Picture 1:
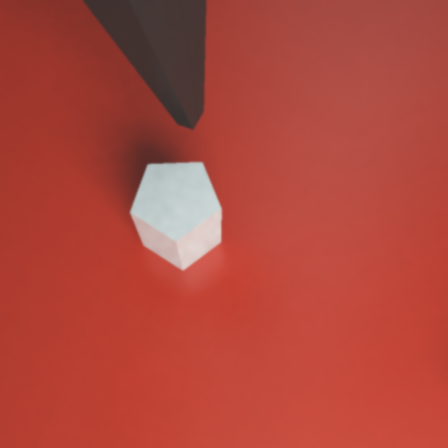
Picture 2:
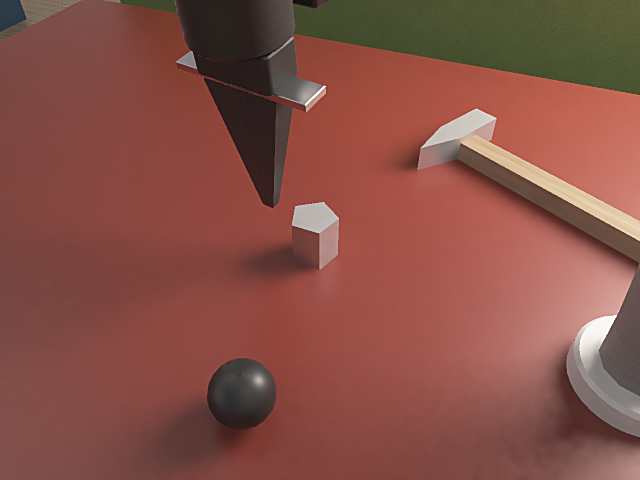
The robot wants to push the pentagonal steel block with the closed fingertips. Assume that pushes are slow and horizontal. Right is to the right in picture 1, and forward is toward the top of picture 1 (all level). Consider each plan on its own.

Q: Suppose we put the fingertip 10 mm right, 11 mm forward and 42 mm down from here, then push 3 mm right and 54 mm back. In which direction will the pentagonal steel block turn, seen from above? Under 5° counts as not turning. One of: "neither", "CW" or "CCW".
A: CW

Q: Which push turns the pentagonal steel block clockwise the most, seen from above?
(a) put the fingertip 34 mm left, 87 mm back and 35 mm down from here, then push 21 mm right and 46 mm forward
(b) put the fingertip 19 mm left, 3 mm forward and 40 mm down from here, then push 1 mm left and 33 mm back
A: (a)

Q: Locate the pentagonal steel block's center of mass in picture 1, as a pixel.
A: (179, 215)

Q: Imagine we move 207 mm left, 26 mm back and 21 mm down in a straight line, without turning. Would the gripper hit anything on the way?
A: Yes.

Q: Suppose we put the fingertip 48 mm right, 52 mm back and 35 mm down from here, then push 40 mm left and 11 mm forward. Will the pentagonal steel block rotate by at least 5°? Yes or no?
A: No

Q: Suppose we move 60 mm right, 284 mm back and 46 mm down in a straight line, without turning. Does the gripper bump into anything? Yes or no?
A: Yes
